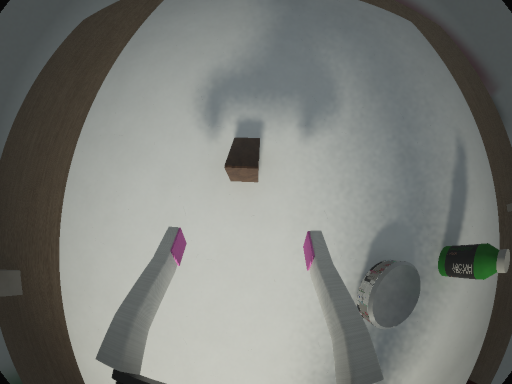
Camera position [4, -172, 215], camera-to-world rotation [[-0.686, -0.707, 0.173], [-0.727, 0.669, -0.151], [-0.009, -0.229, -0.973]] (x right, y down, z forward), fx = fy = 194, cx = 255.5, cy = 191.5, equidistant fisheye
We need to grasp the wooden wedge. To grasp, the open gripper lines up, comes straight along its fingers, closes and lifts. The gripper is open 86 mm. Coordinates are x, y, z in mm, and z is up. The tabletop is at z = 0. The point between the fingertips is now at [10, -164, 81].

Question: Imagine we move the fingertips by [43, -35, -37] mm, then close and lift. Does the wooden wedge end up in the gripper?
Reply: No

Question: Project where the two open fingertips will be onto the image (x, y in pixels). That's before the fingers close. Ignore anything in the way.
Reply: [197, 178] and [288, 179]

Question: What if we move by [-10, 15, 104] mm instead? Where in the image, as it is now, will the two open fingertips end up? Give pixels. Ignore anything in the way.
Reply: [46, 284] and [401, 323]

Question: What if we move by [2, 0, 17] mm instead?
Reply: [172, 232] and [309, 236]

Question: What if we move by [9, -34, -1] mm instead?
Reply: [209, 195] and [326, 197]

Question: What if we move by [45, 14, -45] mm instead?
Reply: [163, 211] and [248, 214]
